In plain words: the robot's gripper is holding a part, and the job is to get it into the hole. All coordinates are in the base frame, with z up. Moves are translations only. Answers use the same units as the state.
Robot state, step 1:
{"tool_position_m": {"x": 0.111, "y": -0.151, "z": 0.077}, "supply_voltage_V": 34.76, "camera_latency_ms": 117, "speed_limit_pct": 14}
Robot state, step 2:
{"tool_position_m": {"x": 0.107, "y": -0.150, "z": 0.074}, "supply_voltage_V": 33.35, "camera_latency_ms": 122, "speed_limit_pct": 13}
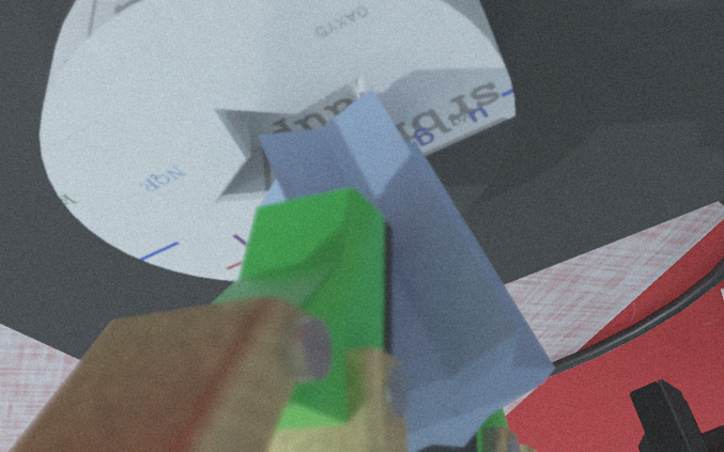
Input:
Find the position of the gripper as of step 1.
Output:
{"x": 0.111, "y": -0.151, "z": 0.077}

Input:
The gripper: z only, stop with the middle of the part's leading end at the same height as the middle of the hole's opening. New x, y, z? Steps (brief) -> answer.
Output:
Now at {"x": 0.107, "y": -0.150, "z": 0.074}
Move by {"x": 0.000, "y": 0.000, "z": -0.004}
x: 0.107 + 0.000 = 0.107
y: -0.150 + 0.000 = -0.150
z: 0.074 - 0.004 = 0.070
So: {"x": 0.107, "y": -0.150, "z": 0.070}

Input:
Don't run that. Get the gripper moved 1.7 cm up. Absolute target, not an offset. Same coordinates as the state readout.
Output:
{"x": 0.107, "y": -0.150, "z": 0.091}
